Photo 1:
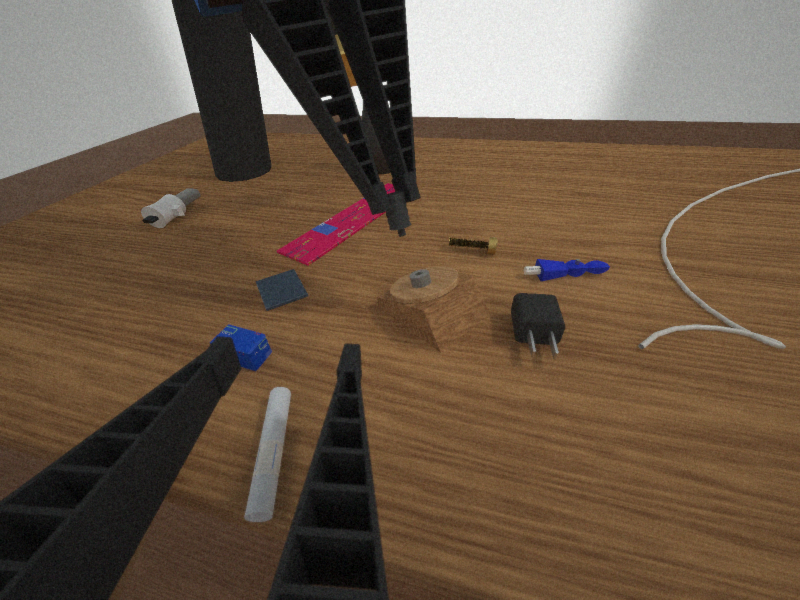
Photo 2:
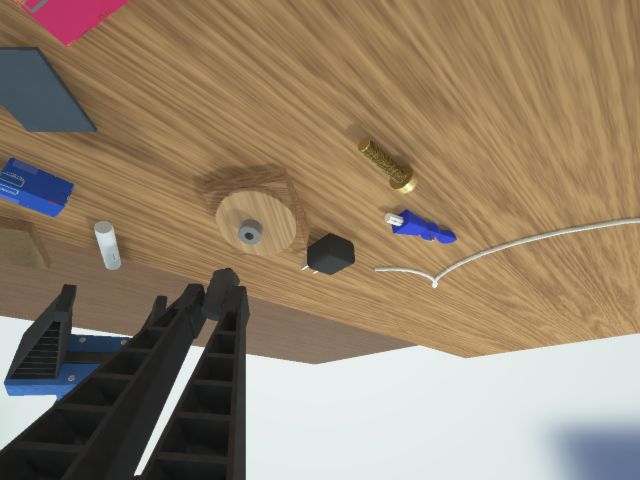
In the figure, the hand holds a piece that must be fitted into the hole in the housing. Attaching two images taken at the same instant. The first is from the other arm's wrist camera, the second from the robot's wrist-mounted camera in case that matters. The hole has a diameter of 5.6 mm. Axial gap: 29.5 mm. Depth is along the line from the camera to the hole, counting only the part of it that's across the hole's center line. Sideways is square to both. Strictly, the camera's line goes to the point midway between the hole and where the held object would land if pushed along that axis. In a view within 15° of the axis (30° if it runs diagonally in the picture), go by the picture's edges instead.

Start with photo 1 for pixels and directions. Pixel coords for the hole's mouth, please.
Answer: (418, 273)

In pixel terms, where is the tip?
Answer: (402, 235)

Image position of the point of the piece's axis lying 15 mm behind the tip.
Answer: (397, 213)

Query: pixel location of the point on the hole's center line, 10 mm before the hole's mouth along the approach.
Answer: (415, 260)

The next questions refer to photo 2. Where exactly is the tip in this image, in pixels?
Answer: (228, 270)

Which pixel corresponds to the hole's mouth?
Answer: (249, 236)

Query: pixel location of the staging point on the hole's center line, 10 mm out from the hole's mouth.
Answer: (245, 247)

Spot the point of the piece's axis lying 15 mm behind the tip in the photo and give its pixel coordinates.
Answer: (221, 292)

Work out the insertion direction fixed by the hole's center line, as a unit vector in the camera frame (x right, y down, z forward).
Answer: [0.06, -0.64, 0.77]

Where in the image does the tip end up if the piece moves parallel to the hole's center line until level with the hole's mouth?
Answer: (242, 236)

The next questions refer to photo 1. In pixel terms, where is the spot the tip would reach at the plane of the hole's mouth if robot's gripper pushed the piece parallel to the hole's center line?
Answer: (414, 275)

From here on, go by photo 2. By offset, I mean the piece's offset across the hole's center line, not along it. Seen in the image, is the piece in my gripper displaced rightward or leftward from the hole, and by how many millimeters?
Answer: Leftward, 4 mm

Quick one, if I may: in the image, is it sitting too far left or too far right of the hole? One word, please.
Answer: left

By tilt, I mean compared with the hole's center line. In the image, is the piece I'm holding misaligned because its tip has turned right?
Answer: No

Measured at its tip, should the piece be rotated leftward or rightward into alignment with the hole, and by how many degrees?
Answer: Rightward, 2.5°

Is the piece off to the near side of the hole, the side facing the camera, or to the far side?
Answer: far
